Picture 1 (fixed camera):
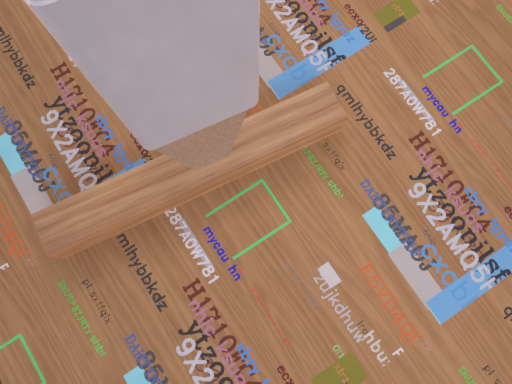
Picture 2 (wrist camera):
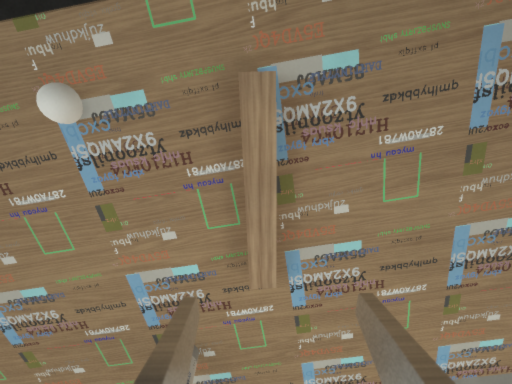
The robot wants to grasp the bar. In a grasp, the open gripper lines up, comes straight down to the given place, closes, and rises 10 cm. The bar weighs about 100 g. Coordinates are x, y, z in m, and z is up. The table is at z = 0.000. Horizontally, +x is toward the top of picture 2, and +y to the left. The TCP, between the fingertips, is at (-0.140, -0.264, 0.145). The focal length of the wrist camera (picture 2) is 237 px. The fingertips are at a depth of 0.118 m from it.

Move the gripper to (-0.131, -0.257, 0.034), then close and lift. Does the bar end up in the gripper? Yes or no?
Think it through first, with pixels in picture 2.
Open fingertips: (216, 202) and (301, 200)
Their height above the table: 0.034 m
Way in: clear.
Between the pads: nothing. They close 0.009 m short of it.
Answer: No
